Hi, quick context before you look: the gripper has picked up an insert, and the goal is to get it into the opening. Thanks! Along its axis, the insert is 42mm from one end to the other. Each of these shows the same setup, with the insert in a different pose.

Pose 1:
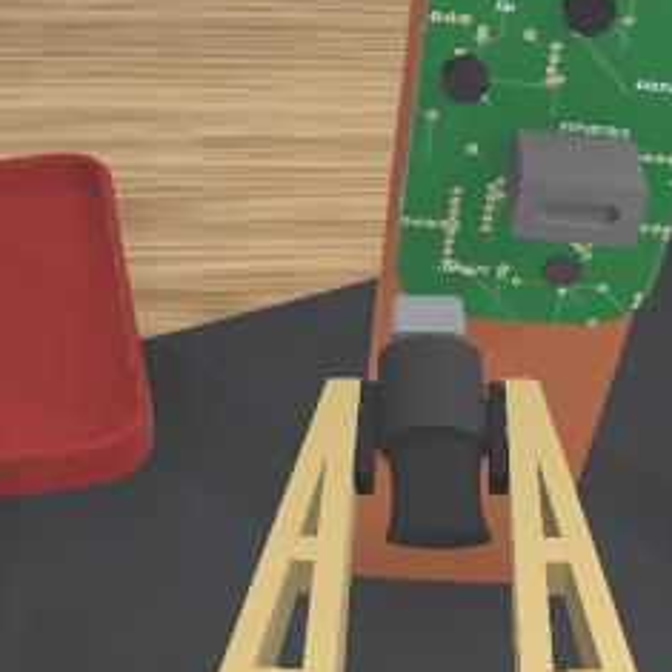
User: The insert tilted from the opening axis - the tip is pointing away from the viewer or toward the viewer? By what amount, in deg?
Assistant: 1.5° toward
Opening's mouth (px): x=579, y=214
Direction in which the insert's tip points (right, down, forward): [-0.05, -0.61, 0.79]

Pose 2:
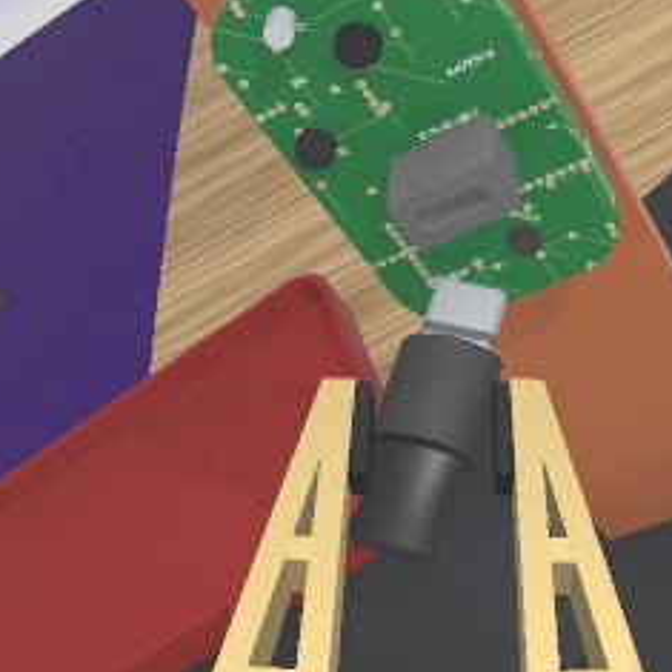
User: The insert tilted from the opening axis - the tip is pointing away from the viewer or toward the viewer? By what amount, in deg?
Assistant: 10.4° toward
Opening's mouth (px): x=454, y=208
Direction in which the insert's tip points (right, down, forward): [0.26, -0.72, 0.65]

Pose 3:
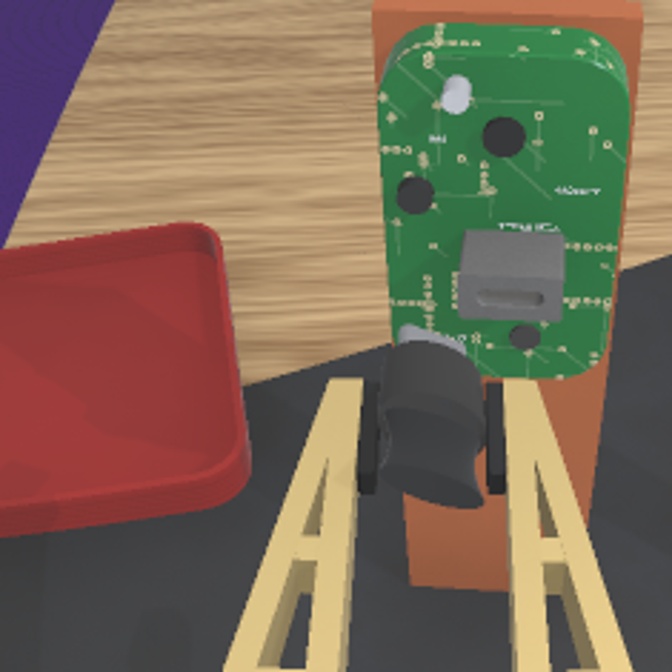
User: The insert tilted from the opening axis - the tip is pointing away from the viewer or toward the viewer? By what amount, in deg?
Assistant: 20.3° away
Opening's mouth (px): x=510, y=298
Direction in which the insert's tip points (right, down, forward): [-0.02, -0.27, 0.96]

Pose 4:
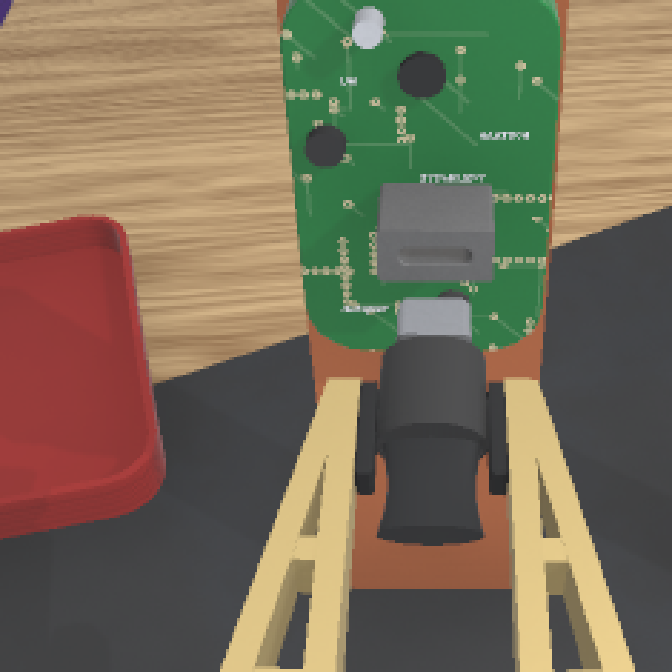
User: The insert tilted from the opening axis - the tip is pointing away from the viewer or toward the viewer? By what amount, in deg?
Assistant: 0.0°
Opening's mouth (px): x=435, y=256
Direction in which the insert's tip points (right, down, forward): [0.00, -0.58, 0.82]

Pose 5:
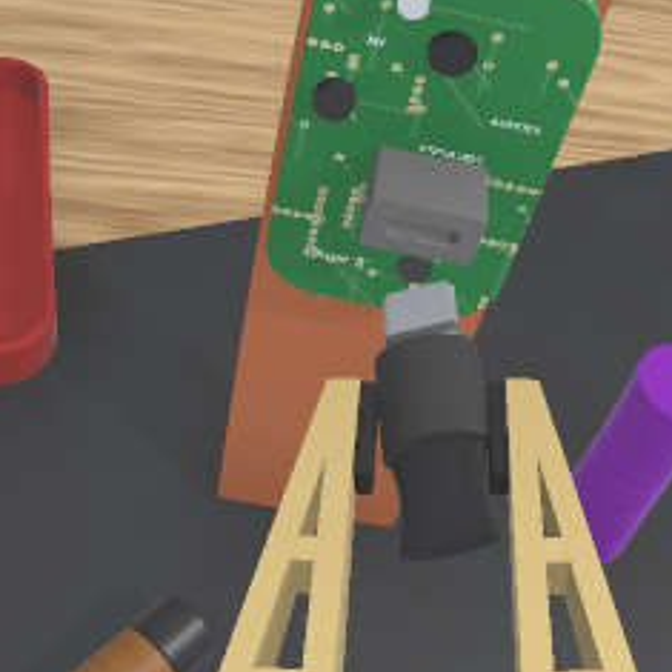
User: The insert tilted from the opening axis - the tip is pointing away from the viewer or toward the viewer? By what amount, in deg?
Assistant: 1.5° toward
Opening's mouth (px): x=422, y=233
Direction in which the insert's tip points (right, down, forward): [-0.11, -0.69, 0.72]

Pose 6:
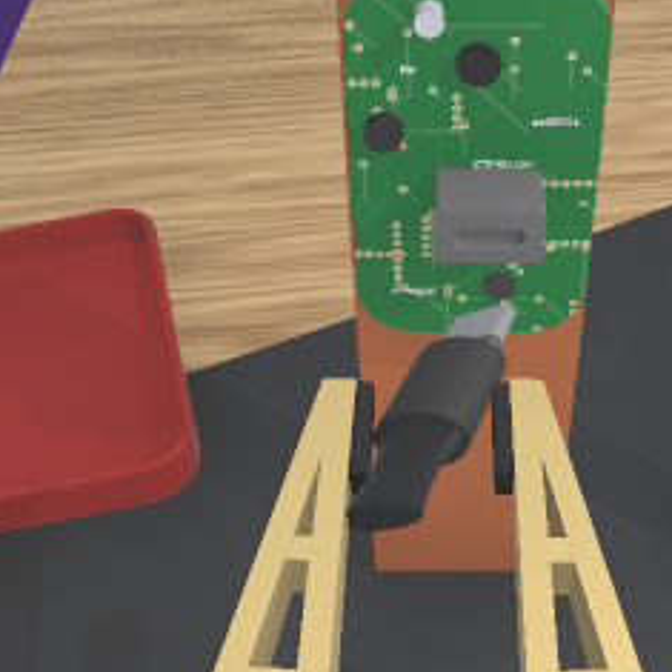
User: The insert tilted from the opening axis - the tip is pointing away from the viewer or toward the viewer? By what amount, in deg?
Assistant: 5.3° away
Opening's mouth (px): x=489, y=238
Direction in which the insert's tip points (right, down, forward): [0.32, -0.49, 0.81]
